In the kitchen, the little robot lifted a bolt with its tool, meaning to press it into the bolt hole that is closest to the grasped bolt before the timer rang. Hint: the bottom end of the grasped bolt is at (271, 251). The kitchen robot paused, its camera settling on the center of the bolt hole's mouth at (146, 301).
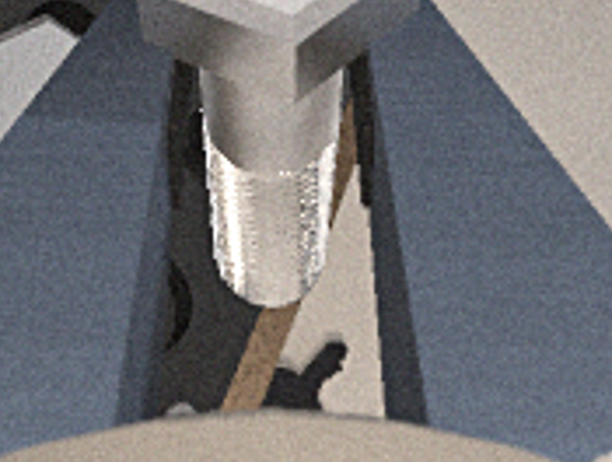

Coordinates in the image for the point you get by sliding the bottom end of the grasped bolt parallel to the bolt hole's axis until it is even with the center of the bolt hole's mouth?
(165, 318)
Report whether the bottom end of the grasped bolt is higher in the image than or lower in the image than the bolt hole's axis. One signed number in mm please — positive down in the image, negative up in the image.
2.3
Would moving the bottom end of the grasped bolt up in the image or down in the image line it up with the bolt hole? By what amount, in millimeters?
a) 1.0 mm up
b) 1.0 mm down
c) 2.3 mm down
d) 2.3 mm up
d
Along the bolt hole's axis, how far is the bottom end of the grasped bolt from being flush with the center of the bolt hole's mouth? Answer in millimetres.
41.3 mm
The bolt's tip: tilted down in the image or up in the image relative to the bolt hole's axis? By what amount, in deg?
Down, 1.2°
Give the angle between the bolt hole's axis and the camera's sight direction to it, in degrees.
24.2°
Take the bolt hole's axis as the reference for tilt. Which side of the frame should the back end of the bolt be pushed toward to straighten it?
Right
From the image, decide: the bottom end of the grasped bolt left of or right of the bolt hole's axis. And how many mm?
Right, 3.5 mm
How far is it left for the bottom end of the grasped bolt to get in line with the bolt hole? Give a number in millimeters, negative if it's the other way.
3.5
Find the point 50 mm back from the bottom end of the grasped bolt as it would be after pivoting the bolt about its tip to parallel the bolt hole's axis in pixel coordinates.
(451, 137)
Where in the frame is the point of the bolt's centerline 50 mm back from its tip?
(271, 113)
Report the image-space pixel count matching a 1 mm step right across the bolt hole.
5.7
